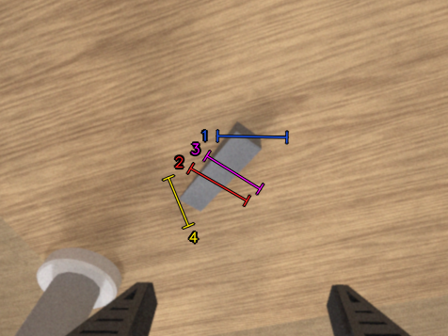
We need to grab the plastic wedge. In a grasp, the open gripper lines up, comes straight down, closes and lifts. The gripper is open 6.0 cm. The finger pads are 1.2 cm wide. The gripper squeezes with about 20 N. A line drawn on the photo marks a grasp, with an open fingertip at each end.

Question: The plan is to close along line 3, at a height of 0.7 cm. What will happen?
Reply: It's held firmly, and lifts cleanly.
